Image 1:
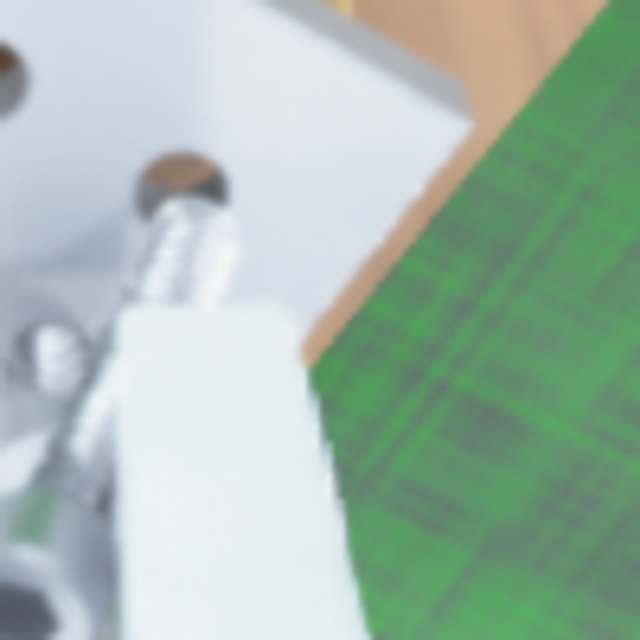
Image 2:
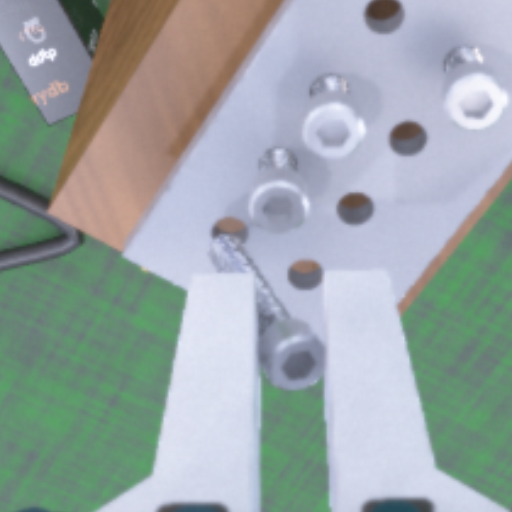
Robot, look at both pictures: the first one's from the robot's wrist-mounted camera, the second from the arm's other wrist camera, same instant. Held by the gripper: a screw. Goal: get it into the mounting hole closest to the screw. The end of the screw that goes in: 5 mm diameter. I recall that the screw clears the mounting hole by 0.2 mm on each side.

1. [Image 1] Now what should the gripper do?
Tilt the screw's back end 18° to the right, pivoting on its tip. Move the screw 0.6 mm to the left. Then push it straight in.
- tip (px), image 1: (198, 237)
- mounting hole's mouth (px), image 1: (181, 193)
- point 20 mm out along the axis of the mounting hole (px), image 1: (201, 398)
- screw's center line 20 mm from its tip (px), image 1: (93, 457)
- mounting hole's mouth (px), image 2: (229, 233)
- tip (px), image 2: (224, 249)
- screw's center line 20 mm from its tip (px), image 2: (267, 316)
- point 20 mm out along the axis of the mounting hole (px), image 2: (225, 308)
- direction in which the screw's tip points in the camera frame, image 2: [-0.31, -0.44, 0.84]
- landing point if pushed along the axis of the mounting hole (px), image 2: (225, 233)
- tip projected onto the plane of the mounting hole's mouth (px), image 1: (193, 193)
